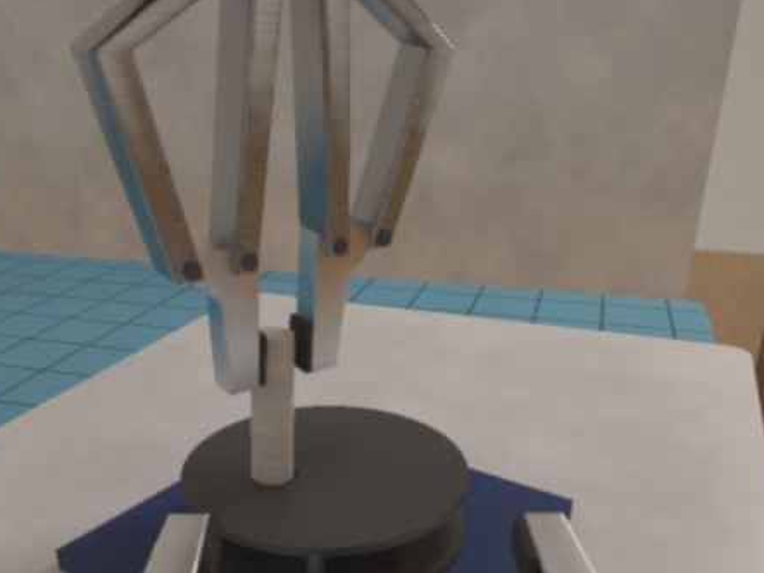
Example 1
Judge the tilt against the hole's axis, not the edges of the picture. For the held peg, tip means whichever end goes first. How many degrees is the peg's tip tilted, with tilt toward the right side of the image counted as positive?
-2°
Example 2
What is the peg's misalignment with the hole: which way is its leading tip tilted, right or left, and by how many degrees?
Left, 2 degrees
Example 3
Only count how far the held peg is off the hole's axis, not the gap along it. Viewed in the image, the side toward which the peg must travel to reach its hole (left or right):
Right
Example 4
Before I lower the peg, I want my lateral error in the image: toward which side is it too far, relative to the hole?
The left.
